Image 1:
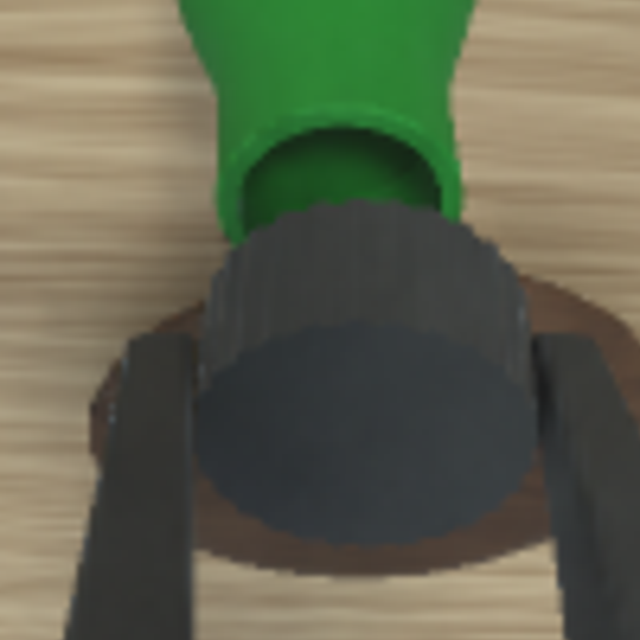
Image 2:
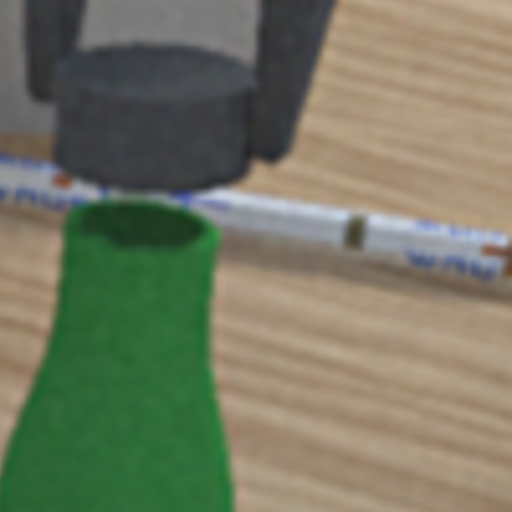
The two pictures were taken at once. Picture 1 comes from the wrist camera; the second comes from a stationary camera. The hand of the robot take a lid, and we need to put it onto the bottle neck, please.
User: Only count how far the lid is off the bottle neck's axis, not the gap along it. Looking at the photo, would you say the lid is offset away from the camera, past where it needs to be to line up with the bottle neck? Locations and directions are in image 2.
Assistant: No
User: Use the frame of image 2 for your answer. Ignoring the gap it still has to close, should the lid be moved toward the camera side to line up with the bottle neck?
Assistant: No
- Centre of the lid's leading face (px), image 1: (366, 322)
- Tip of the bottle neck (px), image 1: (340, 206)
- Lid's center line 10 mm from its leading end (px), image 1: (364, 407)
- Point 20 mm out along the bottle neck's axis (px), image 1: (347, 368)
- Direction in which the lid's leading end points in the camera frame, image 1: [0.10, -0.74, 0.67]
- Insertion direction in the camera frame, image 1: [0.04, -0.74, 0.67]
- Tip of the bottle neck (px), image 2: (141, 223)
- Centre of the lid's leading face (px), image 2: (152, 164)
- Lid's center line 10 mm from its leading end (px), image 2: (155, 97)
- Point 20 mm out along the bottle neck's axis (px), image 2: (154, 92)
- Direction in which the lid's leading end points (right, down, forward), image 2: [-0.03, 0.98, 0.22]
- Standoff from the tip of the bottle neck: 10.7 mm
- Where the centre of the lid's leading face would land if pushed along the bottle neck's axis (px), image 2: (145, 235)
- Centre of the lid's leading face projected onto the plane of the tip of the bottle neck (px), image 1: (361, 240)
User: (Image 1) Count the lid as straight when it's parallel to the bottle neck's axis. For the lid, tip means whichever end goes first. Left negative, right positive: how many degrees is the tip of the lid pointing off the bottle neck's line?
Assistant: 3°
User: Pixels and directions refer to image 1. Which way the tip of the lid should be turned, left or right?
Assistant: It should be turned to the left.
